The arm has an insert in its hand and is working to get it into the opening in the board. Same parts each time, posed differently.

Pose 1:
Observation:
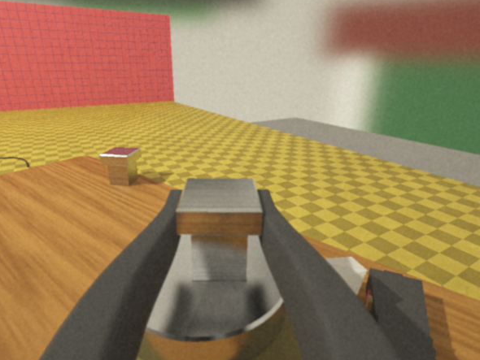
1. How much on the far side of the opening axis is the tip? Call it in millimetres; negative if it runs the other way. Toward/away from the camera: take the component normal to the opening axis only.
-0.1
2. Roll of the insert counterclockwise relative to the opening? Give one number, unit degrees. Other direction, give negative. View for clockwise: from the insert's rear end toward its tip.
0.0
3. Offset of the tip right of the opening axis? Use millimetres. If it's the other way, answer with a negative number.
0.0
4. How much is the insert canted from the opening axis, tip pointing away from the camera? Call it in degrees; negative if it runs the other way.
+0.1

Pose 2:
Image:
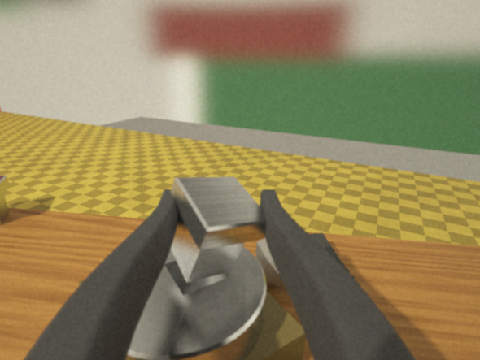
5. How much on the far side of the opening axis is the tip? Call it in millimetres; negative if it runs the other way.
+2.0
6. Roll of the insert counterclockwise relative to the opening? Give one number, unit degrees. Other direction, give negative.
+1.1
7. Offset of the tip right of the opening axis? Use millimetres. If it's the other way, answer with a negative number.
+1.6
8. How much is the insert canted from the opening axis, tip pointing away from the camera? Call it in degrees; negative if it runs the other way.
+10.9

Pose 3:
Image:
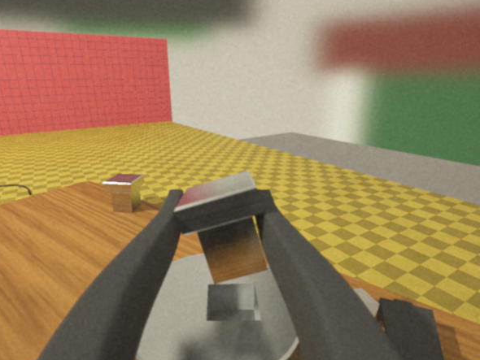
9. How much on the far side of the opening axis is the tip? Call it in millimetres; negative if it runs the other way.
+0.8
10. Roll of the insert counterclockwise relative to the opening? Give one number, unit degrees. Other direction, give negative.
-0.3
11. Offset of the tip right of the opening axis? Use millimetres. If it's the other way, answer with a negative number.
+3.6
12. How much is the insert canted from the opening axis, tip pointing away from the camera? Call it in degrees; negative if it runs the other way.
-6.3

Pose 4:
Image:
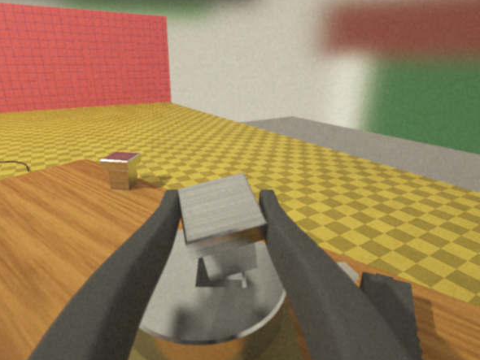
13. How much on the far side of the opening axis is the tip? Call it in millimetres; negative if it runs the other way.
+3.8
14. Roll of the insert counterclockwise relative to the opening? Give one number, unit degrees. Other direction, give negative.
+11.7
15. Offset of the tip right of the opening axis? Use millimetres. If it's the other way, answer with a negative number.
+3.7
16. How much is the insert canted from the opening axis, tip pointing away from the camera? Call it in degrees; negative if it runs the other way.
+18.9

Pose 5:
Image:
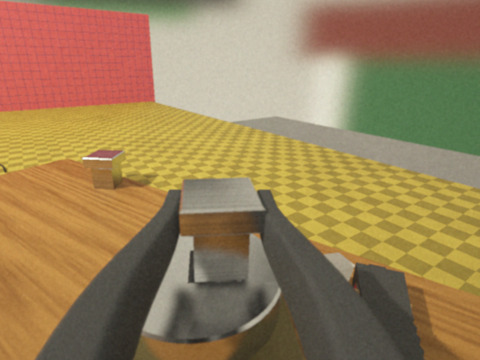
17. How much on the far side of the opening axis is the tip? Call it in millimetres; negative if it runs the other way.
-1.4
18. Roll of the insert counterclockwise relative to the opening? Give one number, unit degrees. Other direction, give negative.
+1.7
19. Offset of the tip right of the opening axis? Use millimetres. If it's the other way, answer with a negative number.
+2.8
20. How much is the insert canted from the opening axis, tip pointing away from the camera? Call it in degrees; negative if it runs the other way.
0.0

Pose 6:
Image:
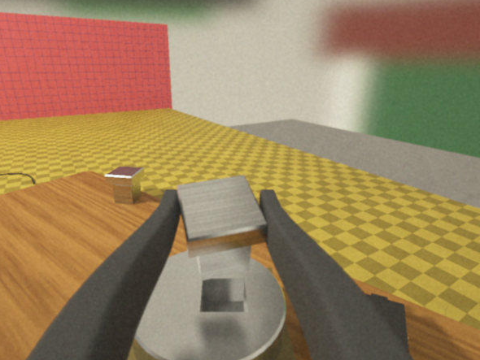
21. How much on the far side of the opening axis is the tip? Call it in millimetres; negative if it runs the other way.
+0.8
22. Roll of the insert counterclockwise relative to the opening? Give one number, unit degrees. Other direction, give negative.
+13.4
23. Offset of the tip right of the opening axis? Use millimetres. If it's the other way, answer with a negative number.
-2.2
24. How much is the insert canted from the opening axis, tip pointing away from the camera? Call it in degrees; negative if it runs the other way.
+18.8

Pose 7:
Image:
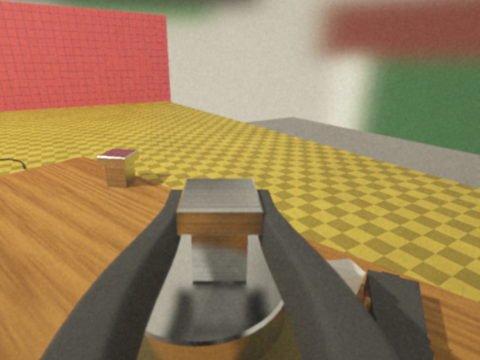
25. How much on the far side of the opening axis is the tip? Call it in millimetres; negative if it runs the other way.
0.0
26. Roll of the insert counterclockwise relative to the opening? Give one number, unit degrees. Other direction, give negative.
0.0
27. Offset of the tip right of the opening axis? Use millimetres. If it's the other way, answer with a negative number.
0.0
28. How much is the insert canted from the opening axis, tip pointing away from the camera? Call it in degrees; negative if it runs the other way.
0.0
